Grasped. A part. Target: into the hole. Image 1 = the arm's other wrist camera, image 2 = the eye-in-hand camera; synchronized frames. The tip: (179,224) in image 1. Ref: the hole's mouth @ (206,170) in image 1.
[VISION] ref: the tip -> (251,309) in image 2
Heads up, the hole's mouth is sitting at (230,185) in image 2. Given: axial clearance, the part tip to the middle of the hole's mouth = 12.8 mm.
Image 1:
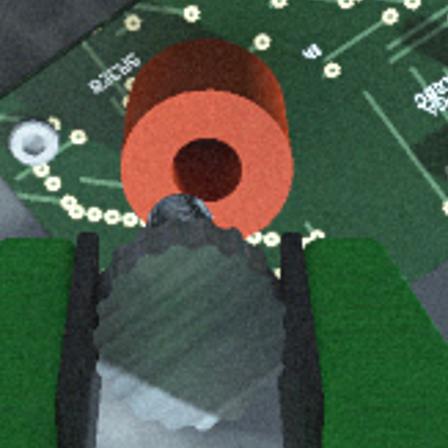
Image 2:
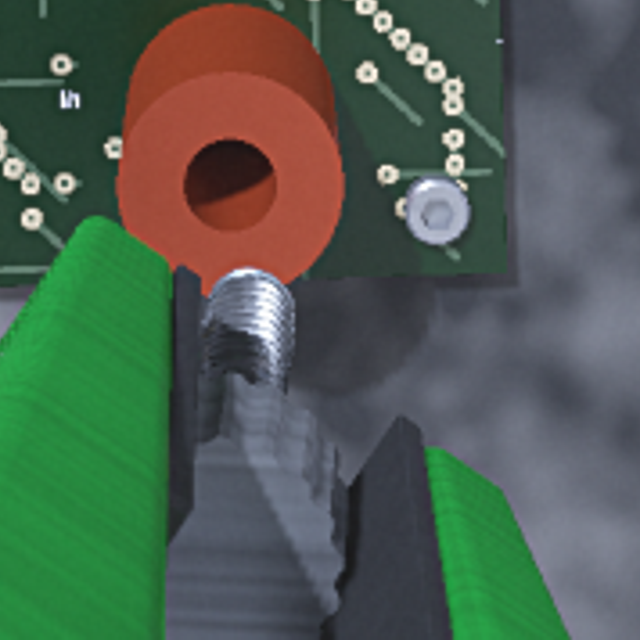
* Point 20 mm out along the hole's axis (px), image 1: (209,277)
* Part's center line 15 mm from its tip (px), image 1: (186,293)
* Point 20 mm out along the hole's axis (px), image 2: (229,333)
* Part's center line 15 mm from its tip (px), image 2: (226,462)
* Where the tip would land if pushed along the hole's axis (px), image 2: (250,216)
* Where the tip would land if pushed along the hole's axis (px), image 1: (180,160)

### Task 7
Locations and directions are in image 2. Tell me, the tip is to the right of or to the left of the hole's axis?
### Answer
Right

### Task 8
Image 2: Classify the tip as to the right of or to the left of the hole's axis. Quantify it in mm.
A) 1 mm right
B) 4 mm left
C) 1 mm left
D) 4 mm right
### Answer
A

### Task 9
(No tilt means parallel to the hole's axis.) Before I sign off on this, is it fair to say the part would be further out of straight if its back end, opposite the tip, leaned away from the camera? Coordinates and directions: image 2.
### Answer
Yes

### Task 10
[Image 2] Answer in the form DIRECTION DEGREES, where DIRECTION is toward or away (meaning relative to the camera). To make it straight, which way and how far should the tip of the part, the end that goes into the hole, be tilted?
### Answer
away 5

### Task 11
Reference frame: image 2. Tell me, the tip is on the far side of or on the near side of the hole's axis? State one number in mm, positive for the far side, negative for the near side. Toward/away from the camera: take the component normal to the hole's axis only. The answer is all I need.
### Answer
2

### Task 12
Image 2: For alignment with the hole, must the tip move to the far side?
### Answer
No

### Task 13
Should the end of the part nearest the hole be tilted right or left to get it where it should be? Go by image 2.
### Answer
left

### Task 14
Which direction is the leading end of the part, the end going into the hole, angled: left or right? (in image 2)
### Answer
right
